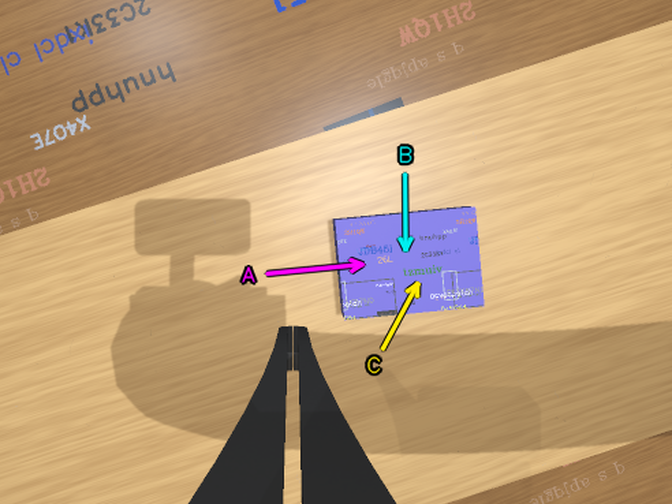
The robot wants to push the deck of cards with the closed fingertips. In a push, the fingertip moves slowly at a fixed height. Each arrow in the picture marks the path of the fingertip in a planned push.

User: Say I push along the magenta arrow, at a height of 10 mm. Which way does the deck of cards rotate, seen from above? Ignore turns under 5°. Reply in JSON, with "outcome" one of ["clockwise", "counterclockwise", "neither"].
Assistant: {"outcome": "neither"}
